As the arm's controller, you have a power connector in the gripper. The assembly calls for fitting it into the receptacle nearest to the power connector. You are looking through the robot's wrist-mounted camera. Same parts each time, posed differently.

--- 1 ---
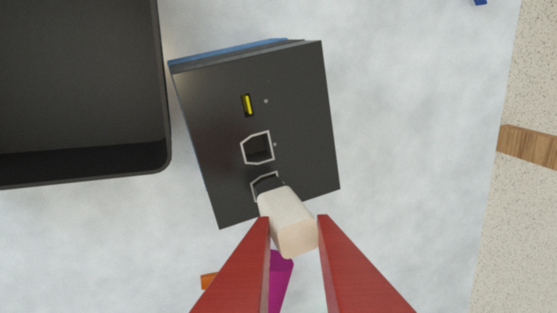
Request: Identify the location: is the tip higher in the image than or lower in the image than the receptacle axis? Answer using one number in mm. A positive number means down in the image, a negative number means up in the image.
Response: +0.1
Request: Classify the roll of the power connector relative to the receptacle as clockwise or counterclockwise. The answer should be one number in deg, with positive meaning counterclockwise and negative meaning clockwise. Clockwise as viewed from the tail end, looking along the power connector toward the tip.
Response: 0
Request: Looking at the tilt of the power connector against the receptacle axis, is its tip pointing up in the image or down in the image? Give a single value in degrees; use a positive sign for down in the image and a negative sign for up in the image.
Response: 0
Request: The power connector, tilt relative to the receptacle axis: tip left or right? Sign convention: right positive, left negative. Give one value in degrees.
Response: 0
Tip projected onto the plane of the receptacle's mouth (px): (266, 188)

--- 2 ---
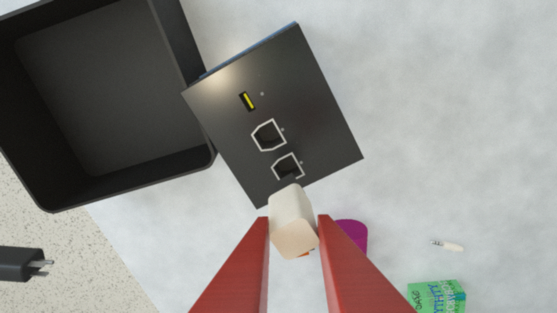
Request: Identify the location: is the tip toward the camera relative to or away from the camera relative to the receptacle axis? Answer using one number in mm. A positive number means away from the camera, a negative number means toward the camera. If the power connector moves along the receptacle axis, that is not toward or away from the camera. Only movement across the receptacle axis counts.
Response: +1.7
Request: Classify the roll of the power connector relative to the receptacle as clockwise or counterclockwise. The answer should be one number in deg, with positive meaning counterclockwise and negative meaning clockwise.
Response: +2
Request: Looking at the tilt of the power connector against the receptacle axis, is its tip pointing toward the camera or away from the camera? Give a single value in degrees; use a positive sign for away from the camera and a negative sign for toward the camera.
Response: +1
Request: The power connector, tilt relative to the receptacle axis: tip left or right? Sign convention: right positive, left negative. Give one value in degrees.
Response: -2
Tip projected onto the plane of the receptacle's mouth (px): (287, 171)
